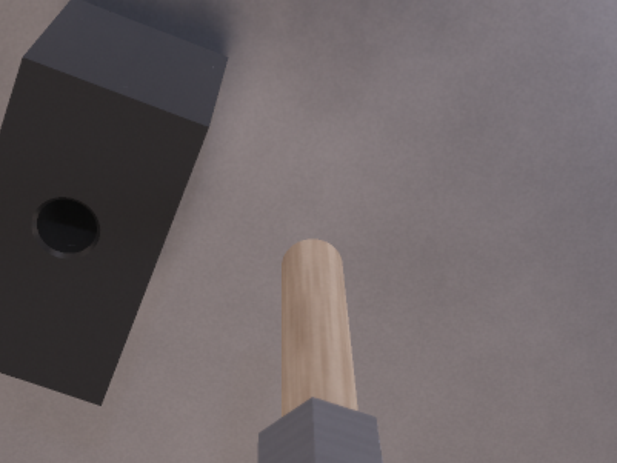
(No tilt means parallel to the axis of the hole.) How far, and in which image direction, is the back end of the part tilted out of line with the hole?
2° to the right

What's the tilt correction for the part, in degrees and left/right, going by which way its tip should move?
2° right

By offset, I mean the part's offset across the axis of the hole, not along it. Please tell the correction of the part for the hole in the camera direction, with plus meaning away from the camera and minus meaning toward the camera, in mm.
+11.4 mm

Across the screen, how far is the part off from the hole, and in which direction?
37.6 mm to the right
